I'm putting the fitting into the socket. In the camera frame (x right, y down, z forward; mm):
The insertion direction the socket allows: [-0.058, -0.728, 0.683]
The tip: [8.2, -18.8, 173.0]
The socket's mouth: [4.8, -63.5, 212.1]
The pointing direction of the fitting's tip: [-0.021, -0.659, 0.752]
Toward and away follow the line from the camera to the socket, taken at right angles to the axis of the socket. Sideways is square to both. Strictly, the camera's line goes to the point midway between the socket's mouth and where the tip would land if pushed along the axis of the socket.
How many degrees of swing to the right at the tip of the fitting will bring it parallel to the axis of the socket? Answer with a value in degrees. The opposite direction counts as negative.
-1
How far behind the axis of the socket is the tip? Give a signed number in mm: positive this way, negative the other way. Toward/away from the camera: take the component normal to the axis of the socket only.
2
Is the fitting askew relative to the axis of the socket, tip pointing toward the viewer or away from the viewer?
away
